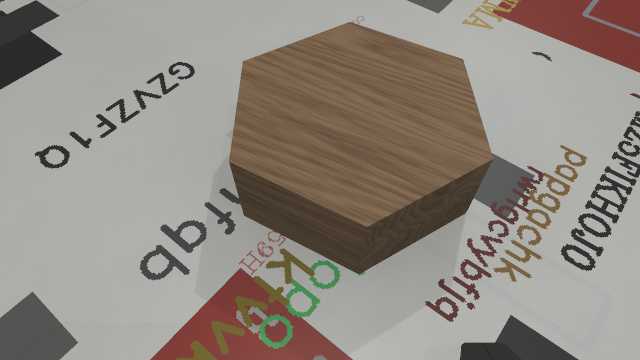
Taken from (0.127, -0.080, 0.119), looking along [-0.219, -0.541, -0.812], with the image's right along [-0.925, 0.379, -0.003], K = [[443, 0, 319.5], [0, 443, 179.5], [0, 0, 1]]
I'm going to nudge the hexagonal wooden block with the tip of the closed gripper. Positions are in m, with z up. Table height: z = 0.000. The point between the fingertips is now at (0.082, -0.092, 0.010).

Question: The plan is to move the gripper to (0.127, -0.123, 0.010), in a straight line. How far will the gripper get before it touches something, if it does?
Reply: All the way

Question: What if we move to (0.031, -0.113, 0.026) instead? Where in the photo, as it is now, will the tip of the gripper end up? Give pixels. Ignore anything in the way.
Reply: (616, 178)

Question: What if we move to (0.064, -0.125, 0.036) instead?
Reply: (495, 159)

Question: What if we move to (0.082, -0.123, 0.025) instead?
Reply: (425, 215)
